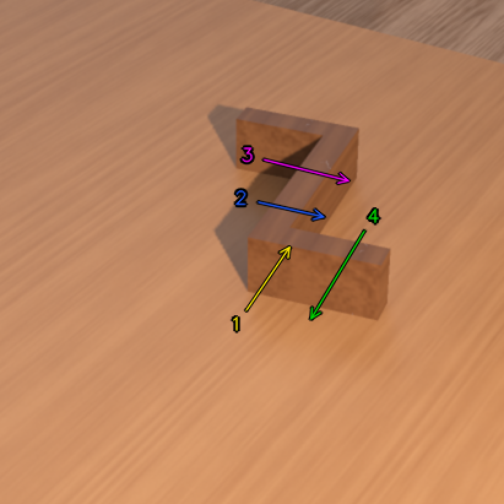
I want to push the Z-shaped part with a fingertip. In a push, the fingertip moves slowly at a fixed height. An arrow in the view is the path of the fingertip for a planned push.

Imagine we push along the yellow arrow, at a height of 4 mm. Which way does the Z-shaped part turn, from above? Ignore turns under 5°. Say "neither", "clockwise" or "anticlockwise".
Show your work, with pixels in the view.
The push goes from [246, 310] to [289, 247].
In the view, it goes mostly up.
The center of mass is at [306, 205]. Projected to the push's height, it's at [306, 222].
The push's line passes through the center of mass.
Pushing up, through the center of mass, slides it with almost no turn.
Answer: neither
